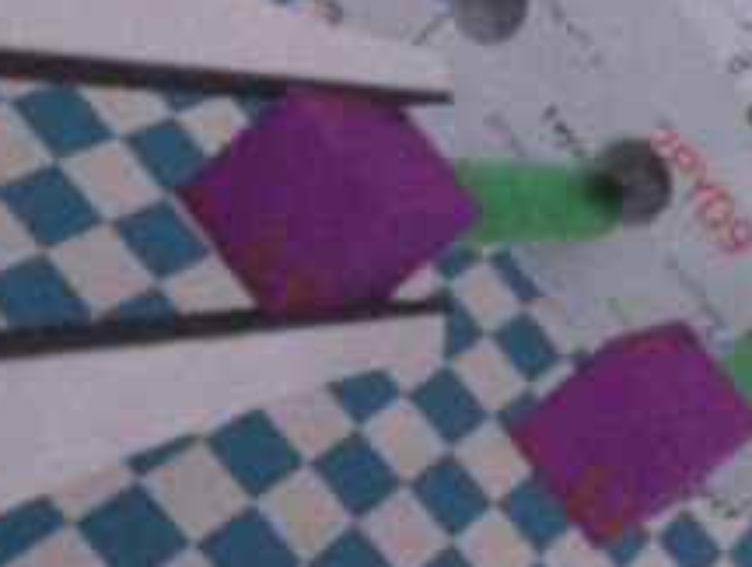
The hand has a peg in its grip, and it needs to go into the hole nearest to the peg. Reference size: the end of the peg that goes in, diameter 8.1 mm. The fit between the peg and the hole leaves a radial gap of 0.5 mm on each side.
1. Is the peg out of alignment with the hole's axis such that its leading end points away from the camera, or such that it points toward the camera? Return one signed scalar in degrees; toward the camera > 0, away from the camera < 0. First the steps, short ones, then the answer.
Leading end at [587, 202]
50 mm back along its center line: [343, 203]
If it were straight, that would be at [307, 227]
The difference has a component of 36.9 px toward the camera
At about 11.68 px/mm, that's 36.9 / 11.68 = 3.2 mm
Its rear end leans asin(3.2 / 50) = 4° that way, so its leading end points away from the camera
Final answer: -4
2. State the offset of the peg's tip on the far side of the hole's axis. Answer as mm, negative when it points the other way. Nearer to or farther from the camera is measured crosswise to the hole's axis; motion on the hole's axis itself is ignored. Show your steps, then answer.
Leading end at [587, 202], hole at [628, 183]
Gap along the axis ≈ 0.8 mm
Pushed straight in, it lands at [591, 201]
Its miss has a component of 38.2 px away from the camera
Scale that way ≈ 8.74 px/mm
Offset = 38.2 / 8.74 = 4.4 mm
Final answer: 4.4
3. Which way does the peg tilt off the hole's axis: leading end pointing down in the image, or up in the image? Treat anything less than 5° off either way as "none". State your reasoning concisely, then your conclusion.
Leading end at [587, 202]
50 mm back along its center line: [343, 203]
If it were straight, that would be at [307, 227]
The difference has a component of 21.4 px up in the image
At about 12.98 px/mm, that's 21.4 / 12.98 = 1.6 mm
Its rear end leans asin(1.6 / 50) = 2° that way, so its leading end points down in the image
Final answer: none
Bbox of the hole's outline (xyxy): [588, 140, 668, 226]
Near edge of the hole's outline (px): [668, 180]
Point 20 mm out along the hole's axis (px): [541, 189]
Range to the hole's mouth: 18.2 cm
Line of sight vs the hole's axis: 24°
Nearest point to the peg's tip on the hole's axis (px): [624, 183]
